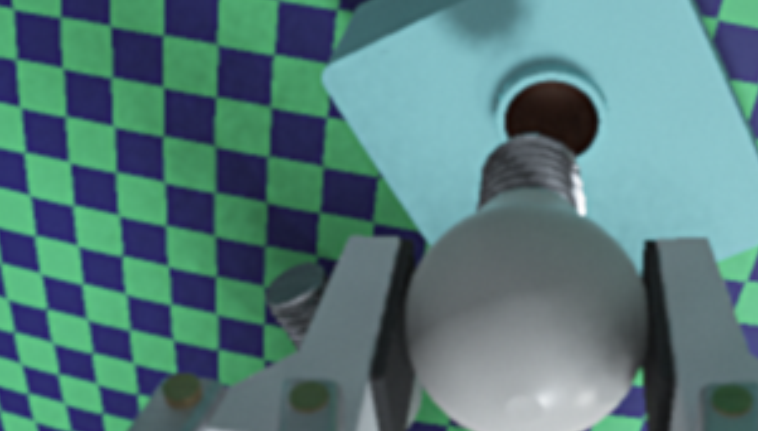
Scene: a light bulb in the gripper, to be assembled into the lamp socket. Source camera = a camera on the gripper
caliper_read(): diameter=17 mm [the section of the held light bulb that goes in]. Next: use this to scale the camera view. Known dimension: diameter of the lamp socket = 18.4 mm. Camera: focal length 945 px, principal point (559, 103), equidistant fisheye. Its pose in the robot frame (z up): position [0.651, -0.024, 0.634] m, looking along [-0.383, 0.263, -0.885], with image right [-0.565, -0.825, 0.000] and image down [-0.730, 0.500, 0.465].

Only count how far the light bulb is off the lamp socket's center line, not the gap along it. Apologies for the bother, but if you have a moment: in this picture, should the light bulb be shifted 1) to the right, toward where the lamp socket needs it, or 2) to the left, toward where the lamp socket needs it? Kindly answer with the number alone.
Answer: 1
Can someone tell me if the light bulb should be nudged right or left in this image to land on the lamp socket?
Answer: It should be nudged right.
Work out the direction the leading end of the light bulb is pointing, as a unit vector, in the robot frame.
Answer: [0.00, 0.01, -1.00]
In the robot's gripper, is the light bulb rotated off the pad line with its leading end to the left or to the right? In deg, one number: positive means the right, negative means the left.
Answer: -0.6
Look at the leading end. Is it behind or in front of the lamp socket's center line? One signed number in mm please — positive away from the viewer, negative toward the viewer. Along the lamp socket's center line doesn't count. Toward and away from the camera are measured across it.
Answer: -3.4
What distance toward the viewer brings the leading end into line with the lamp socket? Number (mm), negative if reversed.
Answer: -3.4
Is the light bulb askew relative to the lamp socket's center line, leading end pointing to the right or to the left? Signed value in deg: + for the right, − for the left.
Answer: -0.6
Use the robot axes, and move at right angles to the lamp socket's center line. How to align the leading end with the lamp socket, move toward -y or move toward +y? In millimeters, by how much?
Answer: -y, 0.7 mm
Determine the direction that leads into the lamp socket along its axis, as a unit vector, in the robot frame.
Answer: [0.00, 0.00, -1.00]
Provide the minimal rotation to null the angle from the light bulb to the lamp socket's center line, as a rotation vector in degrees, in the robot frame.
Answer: [-1, 0, 0]
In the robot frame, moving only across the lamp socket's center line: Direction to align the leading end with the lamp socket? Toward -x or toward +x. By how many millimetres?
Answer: -x, 4.7 mm
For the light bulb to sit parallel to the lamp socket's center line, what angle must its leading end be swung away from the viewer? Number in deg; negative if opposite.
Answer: -0.4
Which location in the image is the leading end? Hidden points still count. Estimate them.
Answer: (531, 176)
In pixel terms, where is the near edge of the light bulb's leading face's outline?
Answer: (532, 135)
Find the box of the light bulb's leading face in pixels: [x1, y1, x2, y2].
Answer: [484, 136, 577, 215]
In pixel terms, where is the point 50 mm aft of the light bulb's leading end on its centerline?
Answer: (525, 392)
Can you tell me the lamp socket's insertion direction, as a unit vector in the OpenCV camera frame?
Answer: [0.00, -0.46, 0.89]
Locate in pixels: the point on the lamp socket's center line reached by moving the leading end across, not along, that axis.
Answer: (550, 194)
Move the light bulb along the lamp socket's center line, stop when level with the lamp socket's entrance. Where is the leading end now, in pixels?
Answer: (534, 106)
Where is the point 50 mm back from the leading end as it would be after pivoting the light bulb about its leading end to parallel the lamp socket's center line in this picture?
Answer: (521, 393)
